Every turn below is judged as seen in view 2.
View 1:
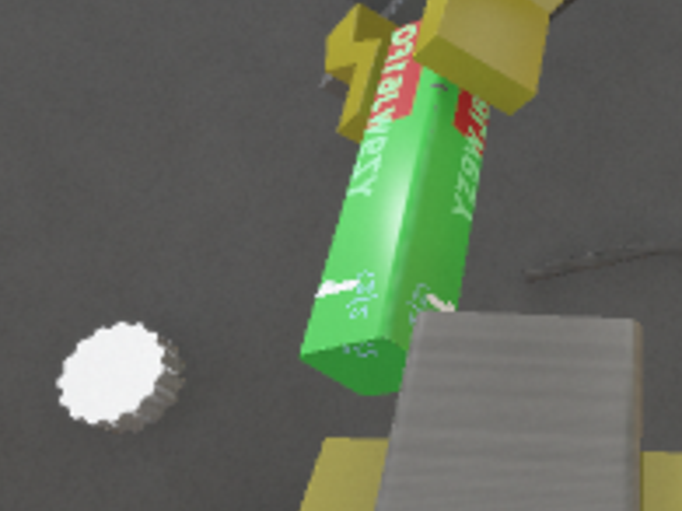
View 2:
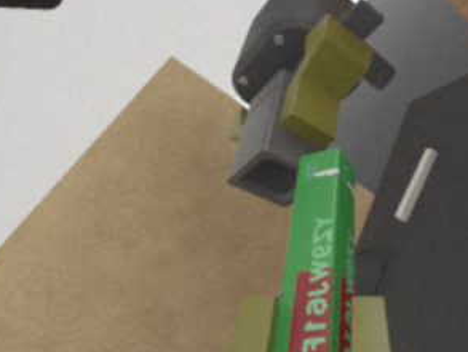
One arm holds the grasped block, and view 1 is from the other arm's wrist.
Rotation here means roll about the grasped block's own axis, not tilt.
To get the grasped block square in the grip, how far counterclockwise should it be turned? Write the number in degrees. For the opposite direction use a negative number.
-22
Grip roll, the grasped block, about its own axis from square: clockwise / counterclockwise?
counterclockwise
